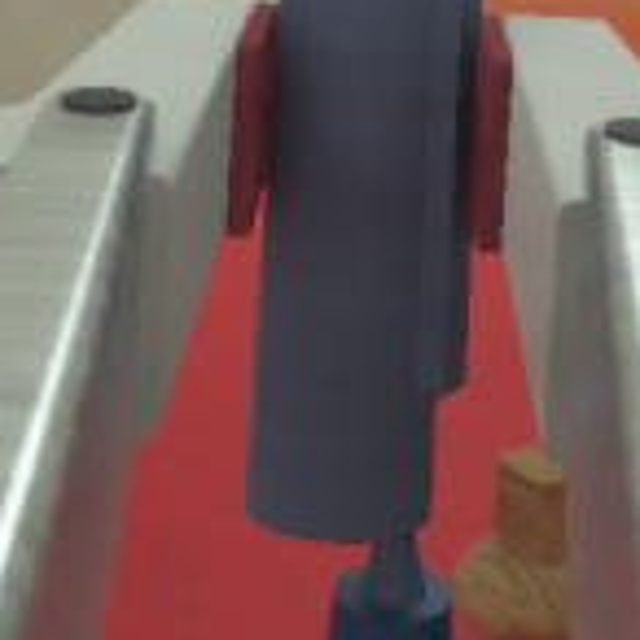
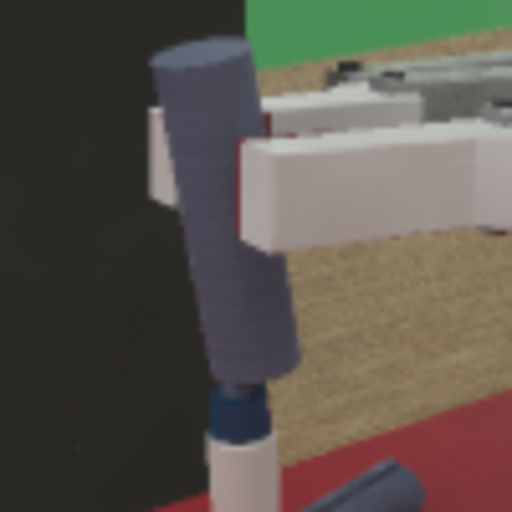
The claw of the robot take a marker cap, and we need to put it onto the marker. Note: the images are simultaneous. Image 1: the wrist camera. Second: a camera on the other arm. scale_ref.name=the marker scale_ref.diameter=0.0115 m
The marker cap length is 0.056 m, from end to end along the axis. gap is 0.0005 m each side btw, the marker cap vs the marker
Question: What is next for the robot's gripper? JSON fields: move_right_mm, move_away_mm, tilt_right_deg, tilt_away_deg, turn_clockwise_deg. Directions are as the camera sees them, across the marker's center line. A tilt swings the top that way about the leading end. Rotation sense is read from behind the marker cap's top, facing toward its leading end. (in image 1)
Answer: {"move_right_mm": 5.1, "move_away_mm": 1.1, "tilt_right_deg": 0, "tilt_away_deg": -7, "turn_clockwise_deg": 0}
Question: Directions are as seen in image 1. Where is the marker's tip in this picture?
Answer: (396, 531)
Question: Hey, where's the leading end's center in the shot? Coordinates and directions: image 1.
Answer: (337, 512)
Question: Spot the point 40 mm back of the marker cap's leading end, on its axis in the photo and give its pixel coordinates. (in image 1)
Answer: (364, 41)
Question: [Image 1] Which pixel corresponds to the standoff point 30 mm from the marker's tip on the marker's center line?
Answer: (417, 183)
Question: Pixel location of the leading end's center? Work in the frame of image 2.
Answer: (256, 364)
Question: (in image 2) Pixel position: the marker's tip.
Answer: (237, 366)
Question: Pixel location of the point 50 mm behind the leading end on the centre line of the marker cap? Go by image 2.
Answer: (207, 87)
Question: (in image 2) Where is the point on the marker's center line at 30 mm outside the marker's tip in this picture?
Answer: (227, 204)
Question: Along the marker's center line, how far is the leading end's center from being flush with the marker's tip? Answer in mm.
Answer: 2 mm
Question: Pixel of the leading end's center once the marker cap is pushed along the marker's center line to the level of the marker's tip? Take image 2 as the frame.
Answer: (257, 374)
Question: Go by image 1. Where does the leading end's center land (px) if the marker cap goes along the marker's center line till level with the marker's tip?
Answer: (336, 533)
